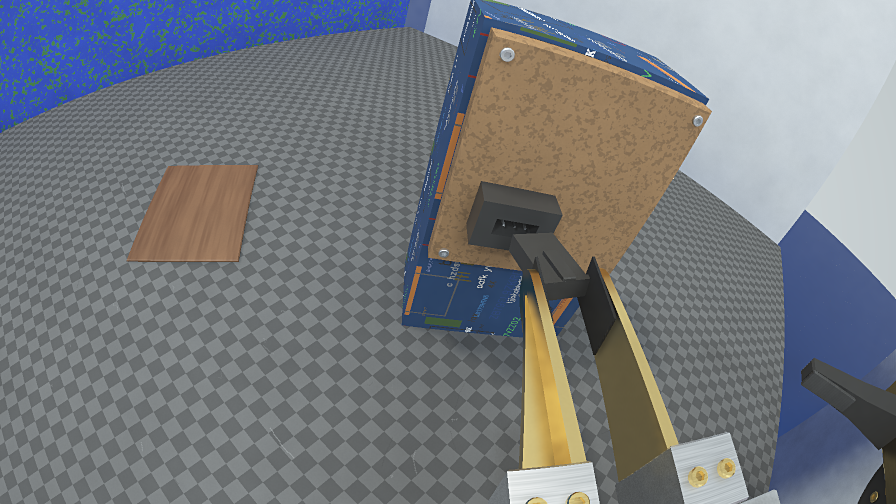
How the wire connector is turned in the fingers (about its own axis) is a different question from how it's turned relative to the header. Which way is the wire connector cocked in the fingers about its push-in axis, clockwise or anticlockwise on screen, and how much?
clockwise, 5.8°
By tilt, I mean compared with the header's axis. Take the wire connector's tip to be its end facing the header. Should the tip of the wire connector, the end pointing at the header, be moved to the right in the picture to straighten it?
Yes
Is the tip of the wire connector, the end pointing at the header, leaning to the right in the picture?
No
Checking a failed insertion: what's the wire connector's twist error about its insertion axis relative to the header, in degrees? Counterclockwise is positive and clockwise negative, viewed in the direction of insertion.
5.0°
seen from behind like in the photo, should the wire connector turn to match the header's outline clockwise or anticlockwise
clockwise
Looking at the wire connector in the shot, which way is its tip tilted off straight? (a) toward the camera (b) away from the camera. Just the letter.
b
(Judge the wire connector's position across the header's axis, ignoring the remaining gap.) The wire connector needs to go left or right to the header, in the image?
Left
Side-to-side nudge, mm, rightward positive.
-4.4 mm
